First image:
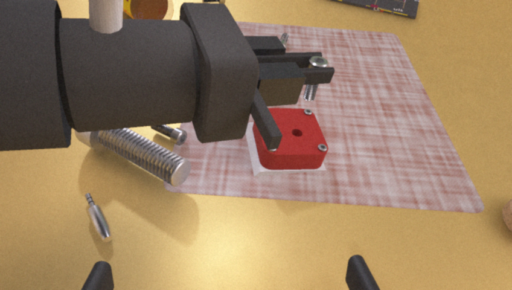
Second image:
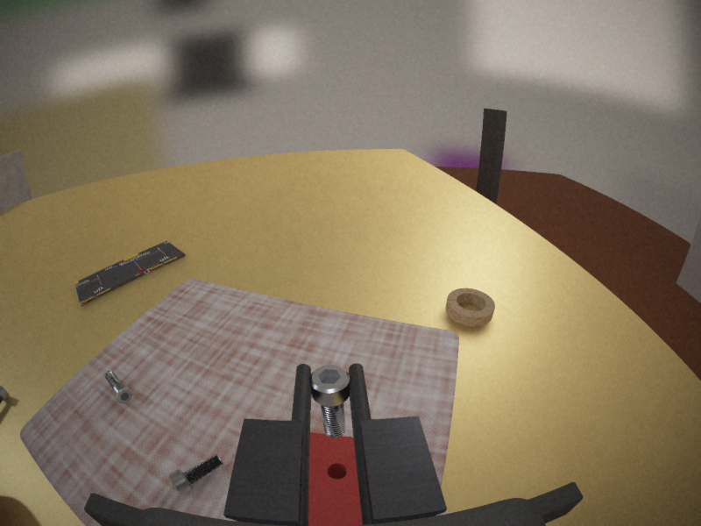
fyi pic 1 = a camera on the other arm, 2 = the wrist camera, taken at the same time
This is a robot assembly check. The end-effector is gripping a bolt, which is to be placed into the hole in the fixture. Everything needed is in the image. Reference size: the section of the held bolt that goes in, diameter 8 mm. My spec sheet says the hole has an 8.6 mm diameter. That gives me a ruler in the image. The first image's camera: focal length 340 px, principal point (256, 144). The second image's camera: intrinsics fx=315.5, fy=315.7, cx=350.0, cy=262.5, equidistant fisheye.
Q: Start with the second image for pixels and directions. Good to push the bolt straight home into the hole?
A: Yes. It's lined up and straight, so push it straight in.
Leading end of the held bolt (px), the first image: (308, 98)
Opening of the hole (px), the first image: (297, 132)
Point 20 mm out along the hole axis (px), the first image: (303, 112)
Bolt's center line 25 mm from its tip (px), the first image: (317, 66)
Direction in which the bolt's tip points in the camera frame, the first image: [-0.13, 0.72, 0.68]
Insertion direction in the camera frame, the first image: [-0.16, 0.70, 0.69]
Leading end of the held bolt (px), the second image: (335, 430)
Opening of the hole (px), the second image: (337, 471)
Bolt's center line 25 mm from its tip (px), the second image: (330, 385)
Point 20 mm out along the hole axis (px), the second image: (335, 447)
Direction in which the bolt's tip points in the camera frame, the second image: [0.03, 0.91, 0.42]
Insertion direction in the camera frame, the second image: [0.00, 0.92, 0.39]
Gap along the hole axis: 32 mm
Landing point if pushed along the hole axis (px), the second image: (337, 471)
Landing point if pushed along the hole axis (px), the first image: (297, 132)
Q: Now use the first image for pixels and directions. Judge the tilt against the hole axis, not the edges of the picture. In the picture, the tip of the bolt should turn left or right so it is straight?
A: left
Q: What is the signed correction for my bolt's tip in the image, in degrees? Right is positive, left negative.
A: -2°
